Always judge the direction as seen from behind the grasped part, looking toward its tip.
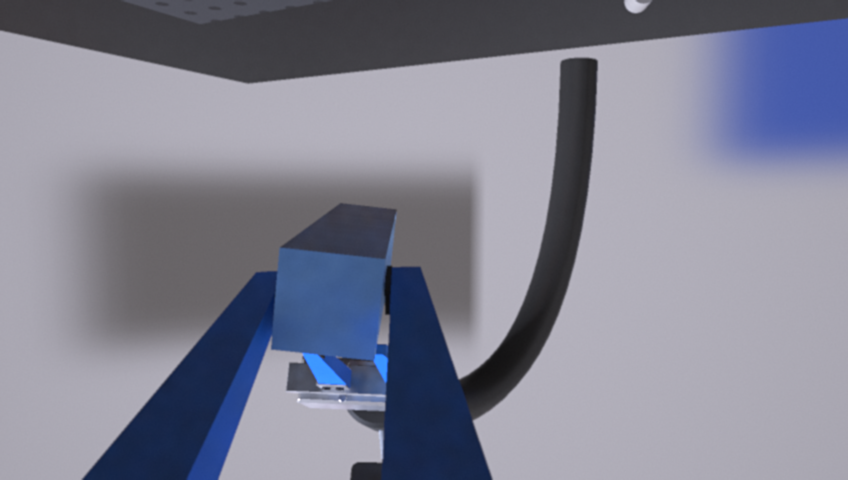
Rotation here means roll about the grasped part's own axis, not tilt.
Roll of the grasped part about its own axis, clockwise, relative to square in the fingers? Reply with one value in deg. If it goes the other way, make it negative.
8
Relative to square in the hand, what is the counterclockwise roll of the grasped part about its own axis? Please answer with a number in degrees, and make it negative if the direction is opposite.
-8
